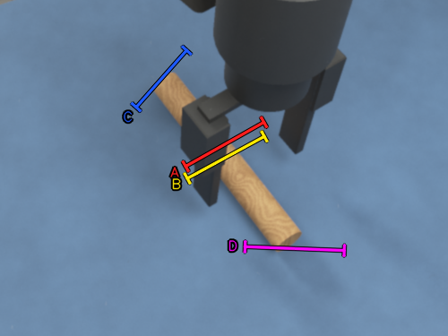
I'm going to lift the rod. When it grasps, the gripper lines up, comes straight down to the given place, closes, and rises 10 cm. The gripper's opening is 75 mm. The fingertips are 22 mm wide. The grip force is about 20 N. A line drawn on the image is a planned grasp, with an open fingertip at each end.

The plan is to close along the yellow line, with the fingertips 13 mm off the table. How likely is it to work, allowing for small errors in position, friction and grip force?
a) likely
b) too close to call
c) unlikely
a
